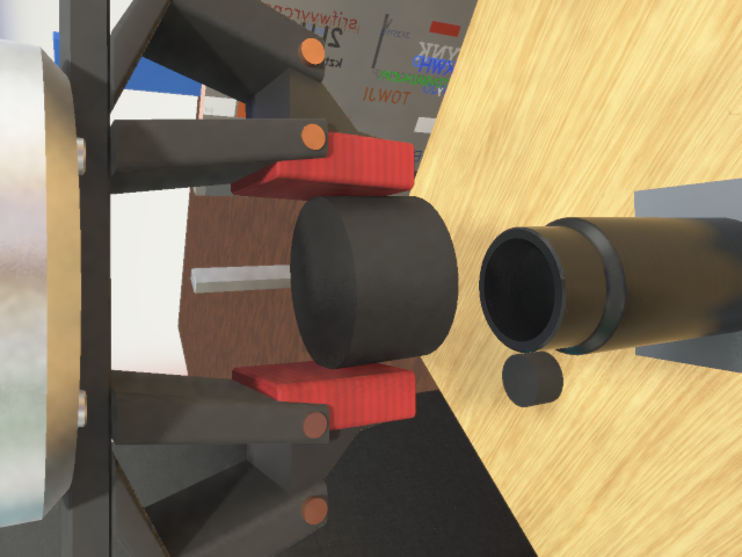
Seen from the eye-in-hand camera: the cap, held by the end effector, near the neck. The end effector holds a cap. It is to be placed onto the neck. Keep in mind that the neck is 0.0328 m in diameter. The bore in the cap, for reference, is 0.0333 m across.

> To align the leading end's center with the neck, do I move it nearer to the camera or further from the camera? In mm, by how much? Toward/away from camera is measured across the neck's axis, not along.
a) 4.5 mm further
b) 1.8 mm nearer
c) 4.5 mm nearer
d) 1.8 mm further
a
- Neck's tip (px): [516, 289]
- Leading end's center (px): [412, 276]
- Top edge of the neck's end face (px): [512, 229]
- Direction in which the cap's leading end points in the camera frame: [0.89, -0.07, 0.46]
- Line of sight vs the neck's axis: 49 degrees
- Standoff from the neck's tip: 34.1 mm
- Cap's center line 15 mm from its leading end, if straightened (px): [352, 279]
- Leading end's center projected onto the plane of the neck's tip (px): [527, 270]
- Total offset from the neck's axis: 6.6 mm
